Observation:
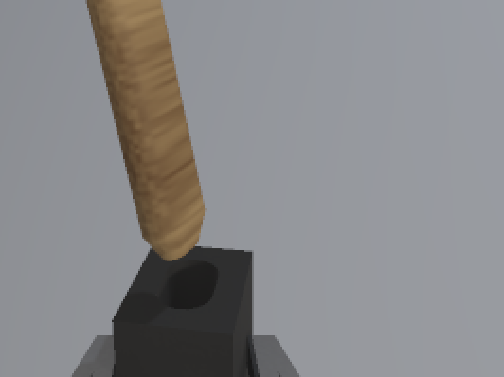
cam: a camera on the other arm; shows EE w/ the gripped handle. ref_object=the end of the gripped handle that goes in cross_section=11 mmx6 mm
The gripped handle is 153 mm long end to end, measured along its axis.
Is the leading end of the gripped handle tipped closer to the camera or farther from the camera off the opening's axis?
Closer
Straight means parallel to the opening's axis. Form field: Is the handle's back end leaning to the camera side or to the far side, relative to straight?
The back end leans 4° to the far side.
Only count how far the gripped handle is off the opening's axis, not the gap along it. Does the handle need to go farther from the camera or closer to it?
Farther from the camera, by 4 mm.
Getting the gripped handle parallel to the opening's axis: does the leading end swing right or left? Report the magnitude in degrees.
10 degrees left
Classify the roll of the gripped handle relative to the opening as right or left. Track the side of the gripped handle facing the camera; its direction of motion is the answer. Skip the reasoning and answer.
Left
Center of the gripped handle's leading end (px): (180, 248)
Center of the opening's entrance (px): (188, 282)
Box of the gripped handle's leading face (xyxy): [161, 237, 198, 260]
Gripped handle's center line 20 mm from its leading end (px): (149, 111)
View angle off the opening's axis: 58 degrees
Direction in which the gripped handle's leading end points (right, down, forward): [0.20, 0.95, 0.23]
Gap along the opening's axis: 8 mm
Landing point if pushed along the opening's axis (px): (181, 299)
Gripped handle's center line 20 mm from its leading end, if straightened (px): (175, 111)
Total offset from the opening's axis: 4 mm
